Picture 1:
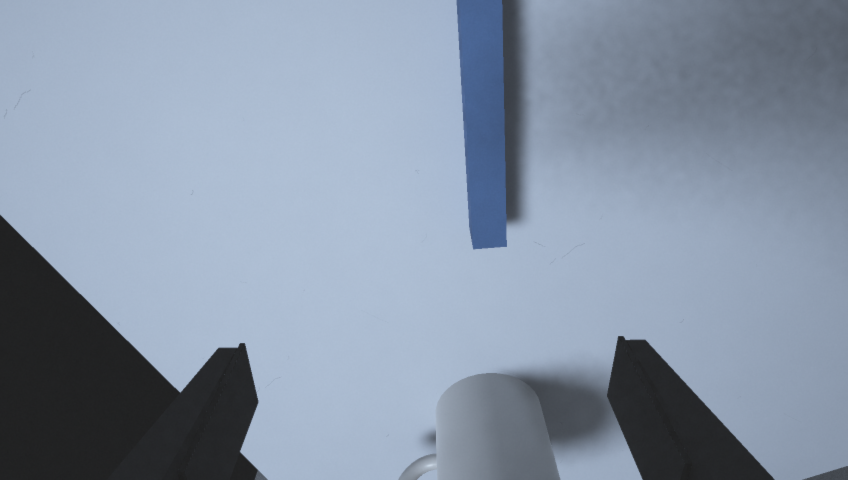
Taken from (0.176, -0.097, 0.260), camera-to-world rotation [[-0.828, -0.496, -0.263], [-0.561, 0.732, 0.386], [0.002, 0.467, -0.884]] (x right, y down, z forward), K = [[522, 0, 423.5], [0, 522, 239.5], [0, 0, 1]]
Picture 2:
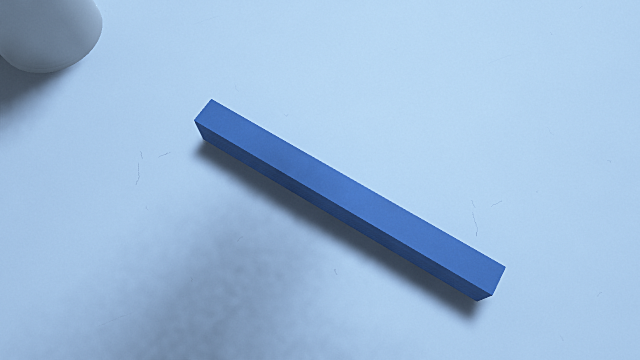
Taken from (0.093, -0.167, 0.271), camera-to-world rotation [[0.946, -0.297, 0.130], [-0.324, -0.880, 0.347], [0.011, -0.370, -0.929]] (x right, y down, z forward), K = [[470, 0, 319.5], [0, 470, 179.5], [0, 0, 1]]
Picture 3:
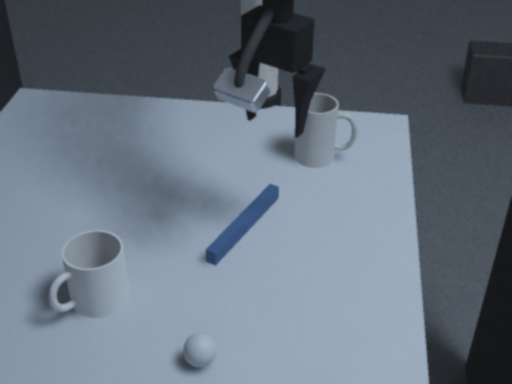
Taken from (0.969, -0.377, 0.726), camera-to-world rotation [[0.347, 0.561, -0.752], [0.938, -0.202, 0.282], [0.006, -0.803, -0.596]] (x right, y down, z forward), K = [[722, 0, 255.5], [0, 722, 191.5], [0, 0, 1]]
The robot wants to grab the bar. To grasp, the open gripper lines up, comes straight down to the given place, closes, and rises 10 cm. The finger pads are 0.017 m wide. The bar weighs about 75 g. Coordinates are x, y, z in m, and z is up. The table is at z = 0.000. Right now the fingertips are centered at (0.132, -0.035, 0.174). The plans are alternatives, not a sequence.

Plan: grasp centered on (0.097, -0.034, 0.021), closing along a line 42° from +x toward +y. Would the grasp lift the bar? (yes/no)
yes

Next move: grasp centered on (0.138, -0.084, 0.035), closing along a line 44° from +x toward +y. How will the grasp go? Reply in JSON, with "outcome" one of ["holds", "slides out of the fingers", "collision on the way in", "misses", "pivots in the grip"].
{"outcome": "misses"}

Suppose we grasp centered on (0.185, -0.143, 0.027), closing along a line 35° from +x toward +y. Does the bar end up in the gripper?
No

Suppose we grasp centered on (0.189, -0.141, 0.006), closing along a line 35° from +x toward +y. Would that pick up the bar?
Yes.

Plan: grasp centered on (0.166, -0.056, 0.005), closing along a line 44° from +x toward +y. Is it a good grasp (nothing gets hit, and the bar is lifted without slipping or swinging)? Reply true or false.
false

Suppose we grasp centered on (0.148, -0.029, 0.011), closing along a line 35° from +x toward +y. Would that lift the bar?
No

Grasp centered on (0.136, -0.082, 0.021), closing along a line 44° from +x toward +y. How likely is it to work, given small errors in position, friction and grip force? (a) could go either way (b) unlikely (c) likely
c

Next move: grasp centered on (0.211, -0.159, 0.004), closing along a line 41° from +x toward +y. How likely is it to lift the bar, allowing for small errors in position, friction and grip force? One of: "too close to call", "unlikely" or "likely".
too close to call

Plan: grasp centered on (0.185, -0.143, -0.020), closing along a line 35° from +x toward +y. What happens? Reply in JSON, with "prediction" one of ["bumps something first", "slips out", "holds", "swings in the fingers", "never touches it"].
{"prediction": "bumps something first"}
